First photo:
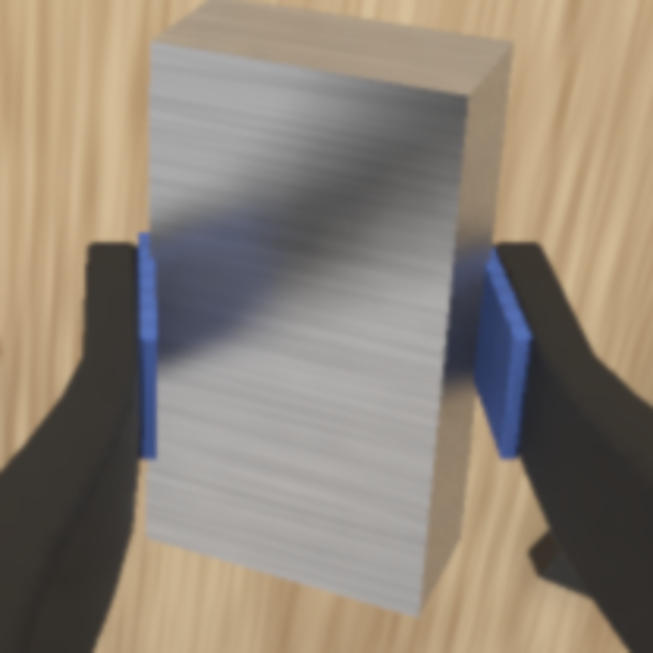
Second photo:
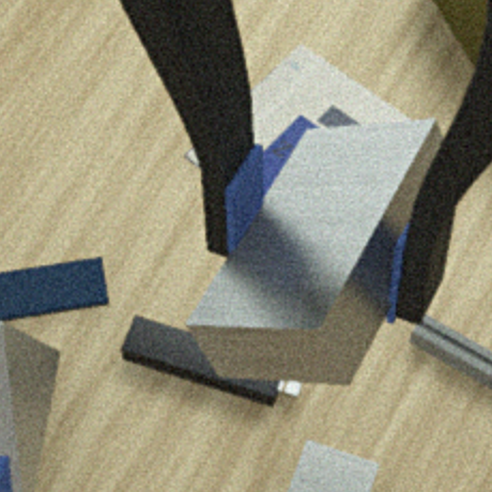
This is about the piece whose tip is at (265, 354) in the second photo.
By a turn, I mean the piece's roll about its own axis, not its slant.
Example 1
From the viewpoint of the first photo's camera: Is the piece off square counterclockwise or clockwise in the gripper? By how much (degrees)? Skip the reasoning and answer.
Clockwise, 26°
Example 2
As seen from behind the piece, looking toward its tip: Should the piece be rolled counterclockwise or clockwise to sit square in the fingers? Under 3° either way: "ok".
Counterclockwise
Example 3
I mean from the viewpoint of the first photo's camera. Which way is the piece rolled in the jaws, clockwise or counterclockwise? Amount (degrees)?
Clockwise, 26°
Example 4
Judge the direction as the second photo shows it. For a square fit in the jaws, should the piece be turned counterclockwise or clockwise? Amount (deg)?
Clockwise, 26°
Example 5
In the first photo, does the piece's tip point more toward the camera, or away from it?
Away
